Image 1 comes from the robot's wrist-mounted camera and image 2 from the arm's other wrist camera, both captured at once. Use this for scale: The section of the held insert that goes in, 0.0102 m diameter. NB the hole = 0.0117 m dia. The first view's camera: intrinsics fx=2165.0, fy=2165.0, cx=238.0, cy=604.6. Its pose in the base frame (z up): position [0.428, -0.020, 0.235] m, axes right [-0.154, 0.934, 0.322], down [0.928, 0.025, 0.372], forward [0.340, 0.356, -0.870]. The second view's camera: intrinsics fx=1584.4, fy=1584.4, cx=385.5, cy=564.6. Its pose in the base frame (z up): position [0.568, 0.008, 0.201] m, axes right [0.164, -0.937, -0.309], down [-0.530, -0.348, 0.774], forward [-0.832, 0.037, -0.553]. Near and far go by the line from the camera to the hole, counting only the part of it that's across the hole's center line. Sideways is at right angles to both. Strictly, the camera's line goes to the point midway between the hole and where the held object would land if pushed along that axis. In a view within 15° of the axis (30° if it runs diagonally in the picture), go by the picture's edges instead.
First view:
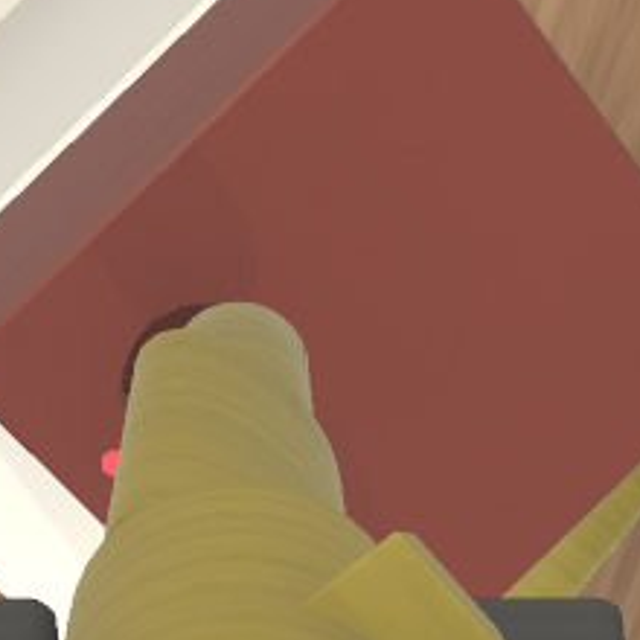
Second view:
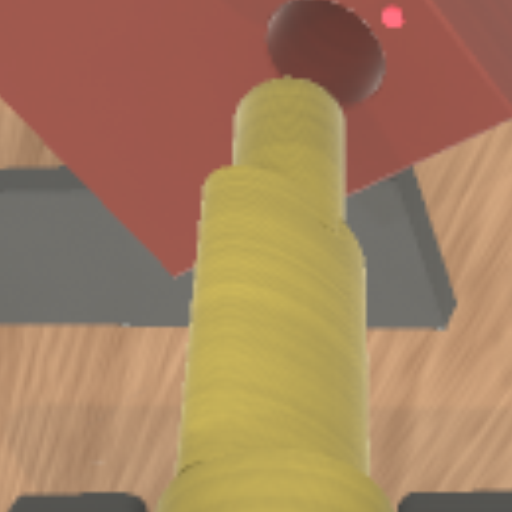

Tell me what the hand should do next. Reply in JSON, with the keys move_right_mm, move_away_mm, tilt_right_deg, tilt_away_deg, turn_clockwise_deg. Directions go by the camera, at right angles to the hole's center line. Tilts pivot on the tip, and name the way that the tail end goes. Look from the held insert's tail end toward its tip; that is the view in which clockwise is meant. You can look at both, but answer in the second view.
{"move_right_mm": -0.2, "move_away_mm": -3.0, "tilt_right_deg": -17, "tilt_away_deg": 9, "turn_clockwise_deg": 0}
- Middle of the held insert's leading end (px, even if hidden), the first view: [238, 367]
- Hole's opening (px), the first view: [197, 380]
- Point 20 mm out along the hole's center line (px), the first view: [286, 462]
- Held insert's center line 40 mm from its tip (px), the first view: [238, 584]
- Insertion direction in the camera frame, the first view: [-0.32, -0.37, 0.87]
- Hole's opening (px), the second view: [323, 55]
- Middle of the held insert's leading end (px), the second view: [289, 121]
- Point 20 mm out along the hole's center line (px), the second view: [247, 192]
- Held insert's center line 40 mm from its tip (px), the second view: [278, 449]
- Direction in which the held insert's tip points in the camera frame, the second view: [-0.01, -0.81, 0.59]
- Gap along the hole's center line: 6.7 mm
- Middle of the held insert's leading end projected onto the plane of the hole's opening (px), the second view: [313, 77]
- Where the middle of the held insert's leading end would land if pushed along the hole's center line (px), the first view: [210, 343]
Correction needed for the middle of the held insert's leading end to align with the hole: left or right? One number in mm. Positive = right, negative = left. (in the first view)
-1.1
